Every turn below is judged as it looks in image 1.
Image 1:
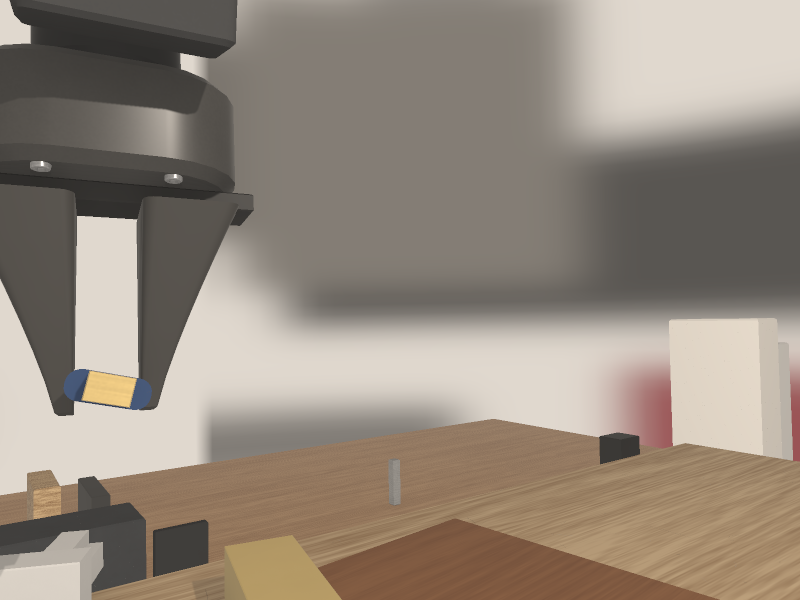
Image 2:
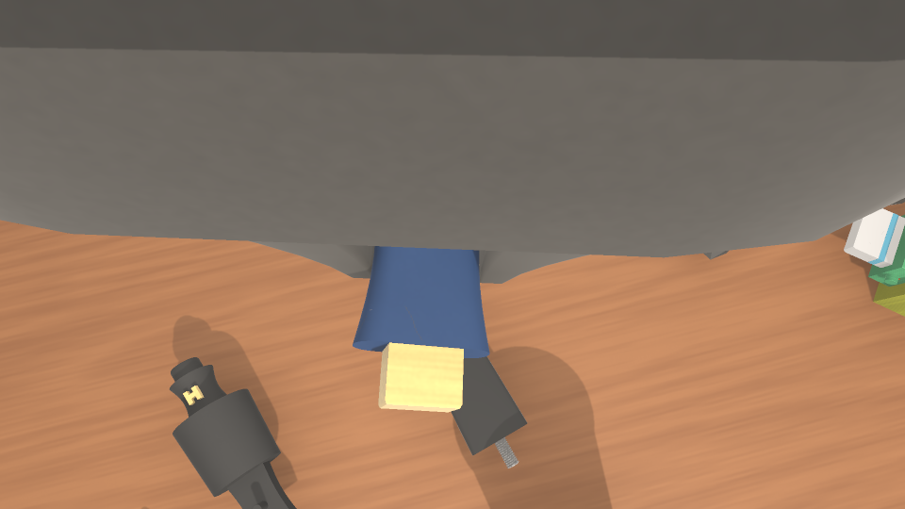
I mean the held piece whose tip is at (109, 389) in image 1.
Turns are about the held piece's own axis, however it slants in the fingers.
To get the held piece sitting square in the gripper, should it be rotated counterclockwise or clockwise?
counterclockwise
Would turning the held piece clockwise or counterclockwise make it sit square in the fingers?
counterclockwise
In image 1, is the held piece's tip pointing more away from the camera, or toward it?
toward
